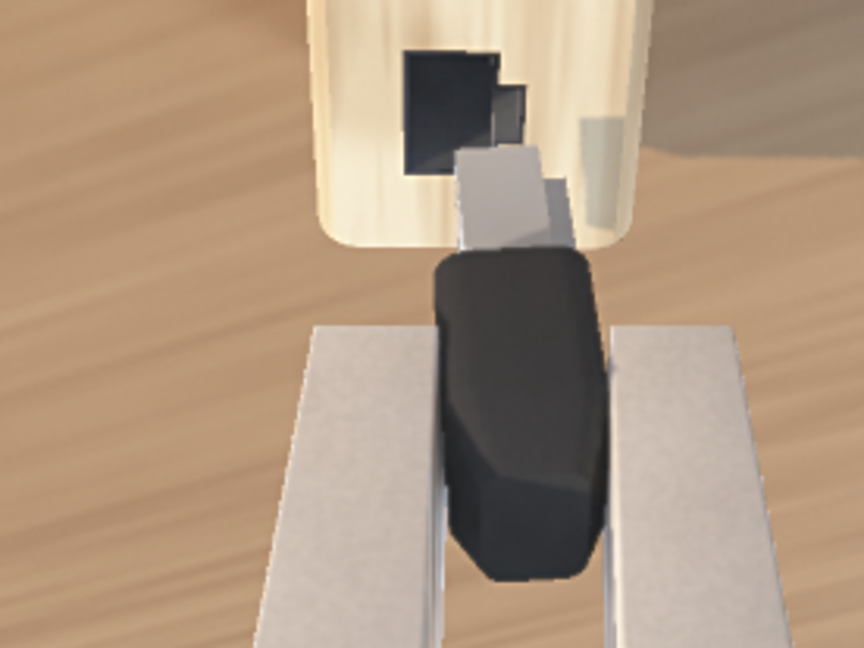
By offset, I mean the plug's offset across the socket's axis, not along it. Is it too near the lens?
No
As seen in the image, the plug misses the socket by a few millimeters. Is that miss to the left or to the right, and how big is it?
To the right, 3.7 mm
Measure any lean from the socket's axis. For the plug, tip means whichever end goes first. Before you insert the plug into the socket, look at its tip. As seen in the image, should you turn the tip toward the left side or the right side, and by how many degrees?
The right side, 3.3 degrees
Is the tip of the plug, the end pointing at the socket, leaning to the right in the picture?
No
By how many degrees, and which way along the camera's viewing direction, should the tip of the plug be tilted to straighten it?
2.8° toward the camera
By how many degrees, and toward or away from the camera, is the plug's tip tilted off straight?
2.8 degrees, away from the camera.
